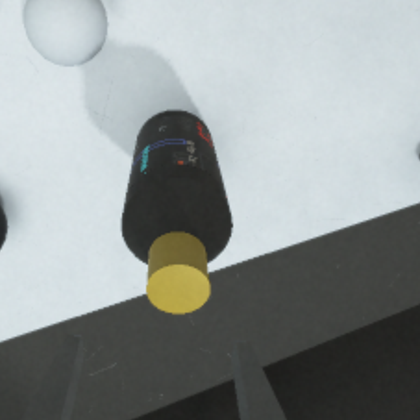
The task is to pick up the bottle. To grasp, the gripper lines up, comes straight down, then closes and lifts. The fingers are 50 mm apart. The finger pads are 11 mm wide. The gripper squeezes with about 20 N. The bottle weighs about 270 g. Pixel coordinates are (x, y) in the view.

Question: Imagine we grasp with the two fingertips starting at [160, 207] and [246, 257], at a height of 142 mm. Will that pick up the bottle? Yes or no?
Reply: No
